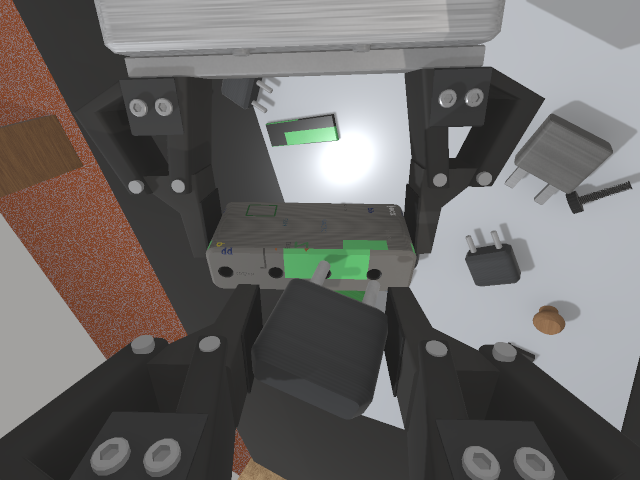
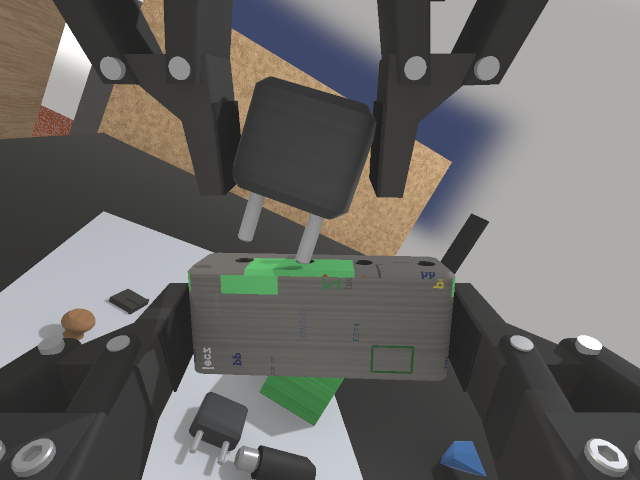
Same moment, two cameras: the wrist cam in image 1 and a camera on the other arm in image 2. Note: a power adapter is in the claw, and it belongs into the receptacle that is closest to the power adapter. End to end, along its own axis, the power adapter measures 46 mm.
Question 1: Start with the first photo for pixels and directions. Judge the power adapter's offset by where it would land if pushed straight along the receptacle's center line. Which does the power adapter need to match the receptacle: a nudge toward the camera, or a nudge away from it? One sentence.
It needs a nudge away from the camera.
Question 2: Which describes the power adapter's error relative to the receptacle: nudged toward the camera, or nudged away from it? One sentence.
It's nudged toward the camera.
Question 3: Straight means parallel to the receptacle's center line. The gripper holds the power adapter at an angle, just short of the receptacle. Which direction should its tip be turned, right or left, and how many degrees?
Left, 17.8 degrees
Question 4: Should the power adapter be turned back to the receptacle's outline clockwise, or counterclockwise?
counterclockwise
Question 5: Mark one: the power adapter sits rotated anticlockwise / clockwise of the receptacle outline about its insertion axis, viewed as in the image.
clockwise
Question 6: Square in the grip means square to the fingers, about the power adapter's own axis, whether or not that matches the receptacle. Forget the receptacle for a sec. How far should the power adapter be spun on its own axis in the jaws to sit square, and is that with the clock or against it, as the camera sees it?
11.5 degrees against the clock
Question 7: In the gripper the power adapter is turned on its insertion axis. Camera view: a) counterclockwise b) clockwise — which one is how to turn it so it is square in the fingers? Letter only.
a
